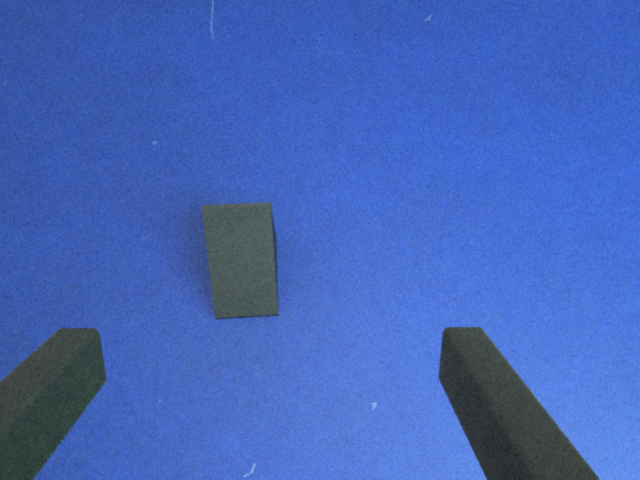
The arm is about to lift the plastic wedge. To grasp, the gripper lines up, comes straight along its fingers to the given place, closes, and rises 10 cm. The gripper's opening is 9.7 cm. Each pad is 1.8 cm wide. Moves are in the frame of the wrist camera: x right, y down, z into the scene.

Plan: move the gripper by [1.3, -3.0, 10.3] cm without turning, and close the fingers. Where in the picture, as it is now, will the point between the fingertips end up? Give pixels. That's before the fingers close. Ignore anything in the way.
[319, 246]

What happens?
A finger hits the plastic wedge on the way in.

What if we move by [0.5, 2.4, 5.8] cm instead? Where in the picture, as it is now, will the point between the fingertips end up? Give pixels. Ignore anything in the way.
[300, 375]

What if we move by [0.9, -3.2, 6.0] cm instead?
[309, 243]

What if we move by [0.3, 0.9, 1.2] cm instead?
[285, 372]

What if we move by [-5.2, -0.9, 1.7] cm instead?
[120, 314]

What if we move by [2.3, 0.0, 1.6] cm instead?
[349, 341]

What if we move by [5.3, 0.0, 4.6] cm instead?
[419, 323]

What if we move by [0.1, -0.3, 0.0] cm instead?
[276, 344]

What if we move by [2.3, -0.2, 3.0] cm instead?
[346, 325]
